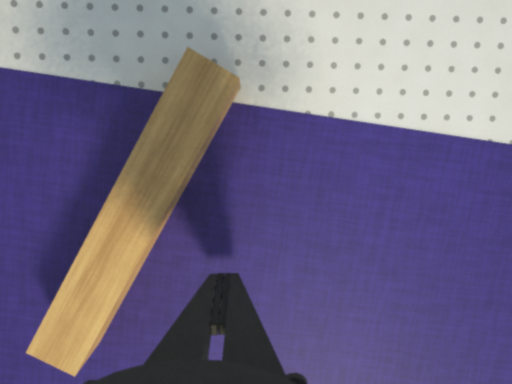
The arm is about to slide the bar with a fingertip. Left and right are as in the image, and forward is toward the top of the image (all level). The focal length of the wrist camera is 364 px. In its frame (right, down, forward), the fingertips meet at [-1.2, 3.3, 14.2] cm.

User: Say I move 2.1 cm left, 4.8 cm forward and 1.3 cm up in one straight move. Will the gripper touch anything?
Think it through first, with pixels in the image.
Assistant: Path of the gripper's tip: [224, 277] to [157, 156]
Height above the table: 0.7 cm to 2.1 cm
After 3.1 cm, a finger hits the bar at [165, 211].
Answer: Yes.

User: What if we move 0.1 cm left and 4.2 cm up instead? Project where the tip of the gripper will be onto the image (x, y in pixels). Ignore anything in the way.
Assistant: [210, 333]
